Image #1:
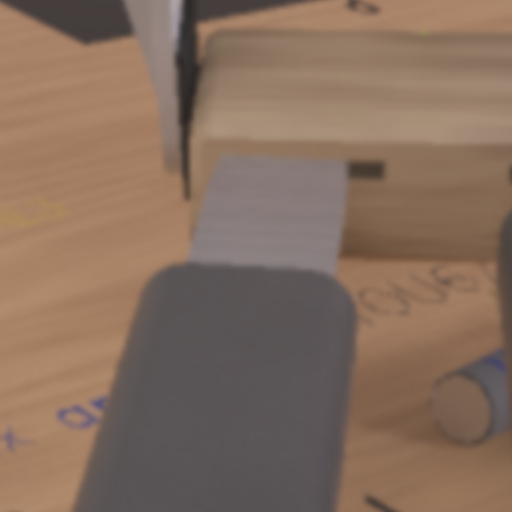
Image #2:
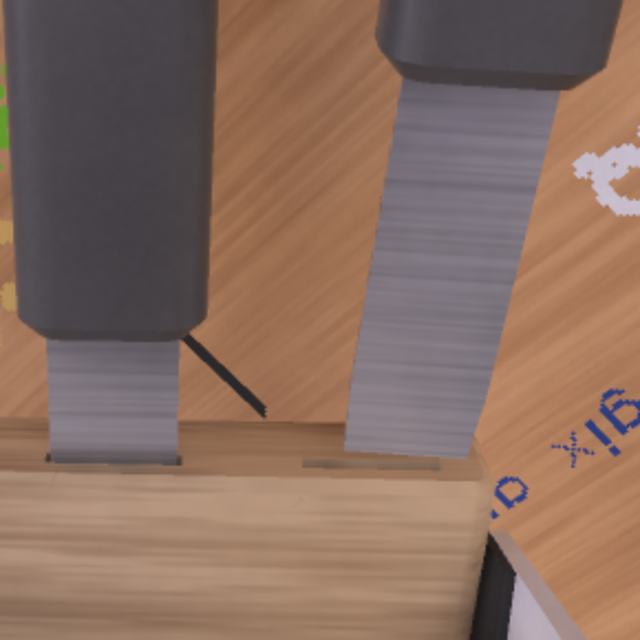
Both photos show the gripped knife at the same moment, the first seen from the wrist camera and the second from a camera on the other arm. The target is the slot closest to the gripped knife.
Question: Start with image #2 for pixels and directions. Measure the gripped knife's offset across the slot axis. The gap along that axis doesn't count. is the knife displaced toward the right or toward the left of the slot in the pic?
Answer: toward the right

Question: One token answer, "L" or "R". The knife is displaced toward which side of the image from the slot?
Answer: R

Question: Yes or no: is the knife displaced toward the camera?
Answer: Yes

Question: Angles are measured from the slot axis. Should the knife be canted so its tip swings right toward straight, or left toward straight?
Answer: Right

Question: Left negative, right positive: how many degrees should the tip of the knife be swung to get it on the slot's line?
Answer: 4°

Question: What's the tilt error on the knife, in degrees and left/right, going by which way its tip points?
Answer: 4° left

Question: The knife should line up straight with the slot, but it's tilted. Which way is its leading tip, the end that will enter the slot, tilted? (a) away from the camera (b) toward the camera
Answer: a

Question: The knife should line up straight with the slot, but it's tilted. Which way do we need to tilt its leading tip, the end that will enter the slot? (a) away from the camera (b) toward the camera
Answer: b
